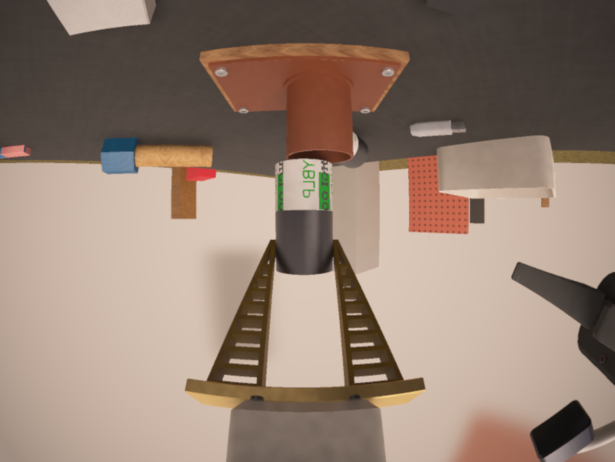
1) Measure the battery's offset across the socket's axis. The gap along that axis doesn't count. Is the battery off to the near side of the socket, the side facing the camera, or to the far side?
far

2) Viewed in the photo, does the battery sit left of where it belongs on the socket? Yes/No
Yes

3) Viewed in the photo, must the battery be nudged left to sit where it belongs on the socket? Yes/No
No

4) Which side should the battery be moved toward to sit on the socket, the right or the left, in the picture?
right

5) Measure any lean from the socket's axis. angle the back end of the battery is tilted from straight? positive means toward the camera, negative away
+2°

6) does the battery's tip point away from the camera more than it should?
yes

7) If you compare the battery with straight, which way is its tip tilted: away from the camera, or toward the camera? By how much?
Away from the camera, 2 degrees
